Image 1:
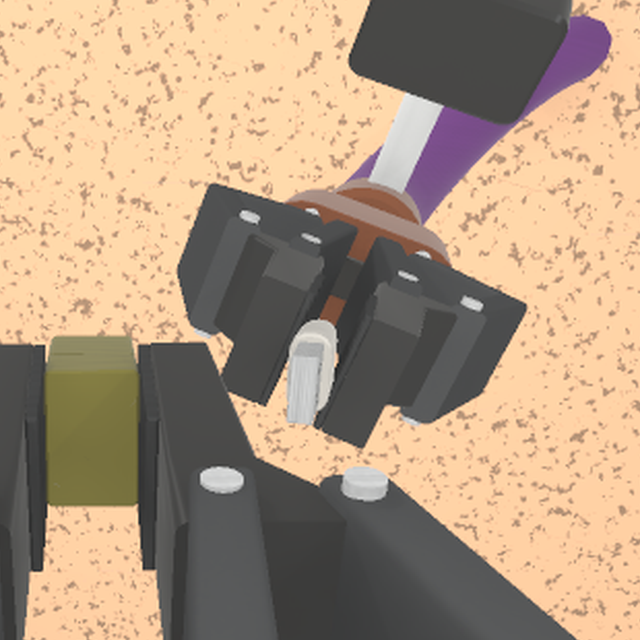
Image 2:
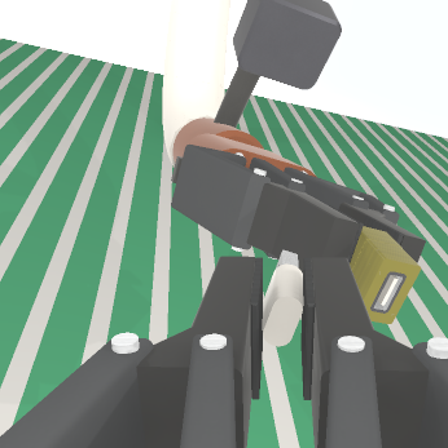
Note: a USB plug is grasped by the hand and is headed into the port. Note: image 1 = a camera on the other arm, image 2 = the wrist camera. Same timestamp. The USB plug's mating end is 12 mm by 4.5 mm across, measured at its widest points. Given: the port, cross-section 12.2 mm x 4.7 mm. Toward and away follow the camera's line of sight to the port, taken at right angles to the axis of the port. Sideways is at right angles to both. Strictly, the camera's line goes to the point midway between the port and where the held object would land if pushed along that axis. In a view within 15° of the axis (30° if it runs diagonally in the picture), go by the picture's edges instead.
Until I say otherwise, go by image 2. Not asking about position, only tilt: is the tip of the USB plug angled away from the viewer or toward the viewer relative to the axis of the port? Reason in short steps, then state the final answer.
Tip at [283, 270]
20 mm back along its center line: [282, 303]
If it were straight, that would be at [305, 309]
The difference has a component of 15.7 px toward the viewer
At about 3.2 px/mm, that's 15.7 / 3.2 = 4.9 mm
Its back end leans asin(4.9 / 20) = 14° that way, so its tip points away from the viewer
Final answer: Away
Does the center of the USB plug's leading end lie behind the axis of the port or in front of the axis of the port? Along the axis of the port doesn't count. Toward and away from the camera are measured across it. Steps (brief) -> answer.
Image 2: tip at [283, 270], port at [388, 292]
Image 1: tip at [302, 391], port at [91, 396]
Let g be the gap along the axis, d the offset away from image 2's camera, and s the offset to the right in image 2
s ≈ -21.0 mm
In image 2 it looks -22.7 mm out along the axis: 0.66 g + 0.75 d + 0.06 s = -22.7
In image 1 it looks 0.7 mm out along the axis: 0.27 g - 0.57 d + 0.78 s = 0.7
Solving: g = 1.0 mm, d = -29.5 mm
Final answer: In front
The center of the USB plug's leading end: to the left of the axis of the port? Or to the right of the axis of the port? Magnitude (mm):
21.0 mm left
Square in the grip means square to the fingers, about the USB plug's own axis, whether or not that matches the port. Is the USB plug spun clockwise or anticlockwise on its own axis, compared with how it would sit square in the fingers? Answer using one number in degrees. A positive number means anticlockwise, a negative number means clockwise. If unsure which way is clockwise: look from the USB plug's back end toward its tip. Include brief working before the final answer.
Across its tip, its midline runs from [275, 268] to [290, 273]
Square in the fingers, that would run from [275, 270] to [291, 270]
So it's rolled about 18° clockwise
Final answer: -18
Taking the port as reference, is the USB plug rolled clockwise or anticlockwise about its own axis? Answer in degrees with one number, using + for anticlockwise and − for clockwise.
2
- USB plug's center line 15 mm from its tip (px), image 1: [310, 370]
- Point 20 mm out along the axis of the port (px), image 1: [91, 368]
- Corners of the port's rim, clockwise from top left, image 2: [390, 274], [403, 277], [385, 310], [373, 308]
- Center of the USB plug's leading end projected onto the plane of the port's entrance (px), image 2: [282, 269]
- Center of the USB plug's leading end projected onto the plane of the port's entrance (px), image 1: [303, 392]
